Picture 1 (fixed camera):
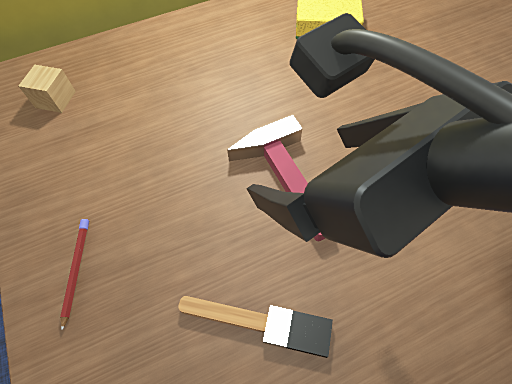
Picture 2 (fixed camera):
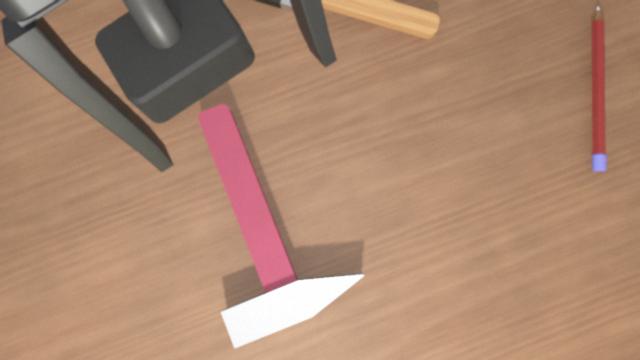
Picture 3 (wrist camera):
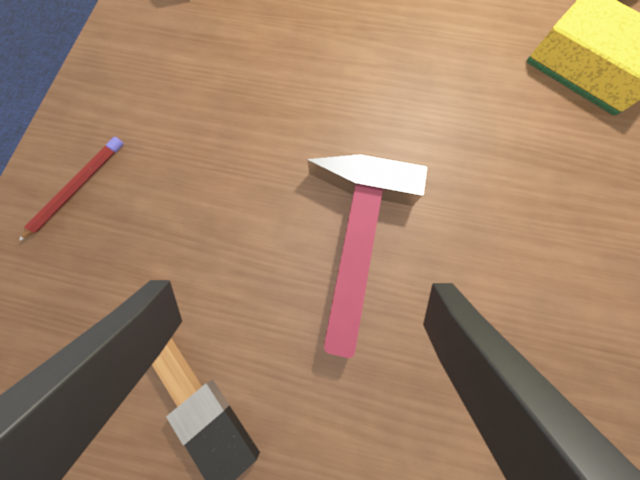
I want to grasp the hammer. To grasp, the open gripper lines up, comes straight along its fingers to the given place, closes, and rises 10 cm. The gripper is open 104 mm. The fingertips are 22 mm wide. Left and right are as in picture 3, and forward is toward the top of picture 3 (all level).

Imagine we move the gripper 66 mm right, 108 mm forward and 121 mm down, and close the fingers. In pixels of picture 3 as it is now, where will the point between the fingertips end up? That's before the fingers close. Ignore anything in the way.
[383, 187]

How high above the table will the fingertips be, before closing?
19 mm

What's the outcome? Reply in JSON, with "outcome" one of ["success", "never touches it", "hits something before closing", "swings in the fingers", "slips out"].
{"outcome": "success"}
